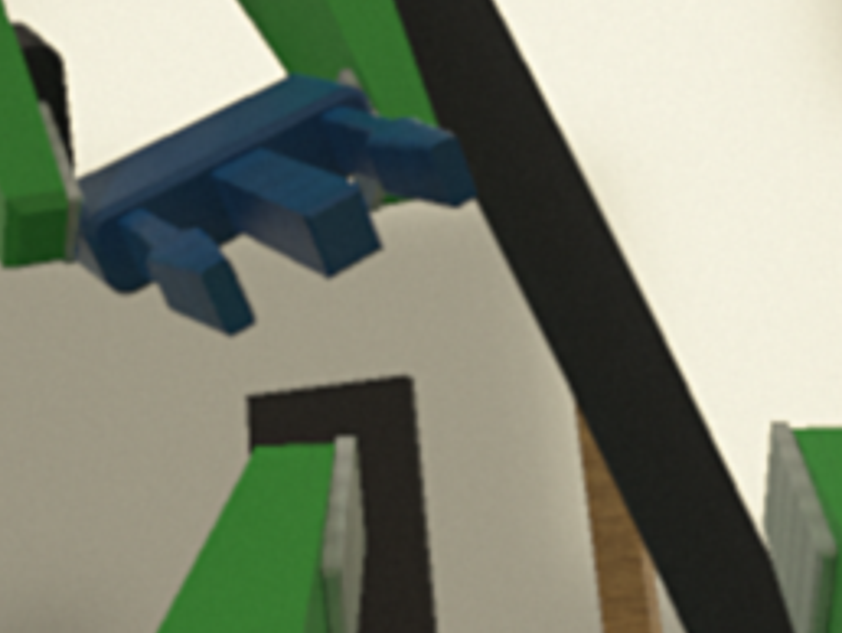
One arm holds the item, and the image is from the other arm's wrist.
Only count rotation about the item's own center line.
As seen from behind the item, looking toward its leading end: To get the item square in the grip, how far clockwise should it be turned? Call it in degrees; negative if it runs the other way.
-19
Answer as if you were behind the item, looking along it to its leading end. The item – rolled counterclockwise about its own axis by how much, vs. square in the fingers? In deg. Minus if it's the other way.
-19
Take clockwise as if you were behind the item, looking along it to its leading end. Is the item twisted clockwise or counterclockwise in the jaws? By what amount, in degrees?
clockwise, 19°
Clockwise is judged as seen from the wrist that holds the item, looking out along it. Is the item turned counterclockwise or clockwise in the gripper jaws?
clockwise
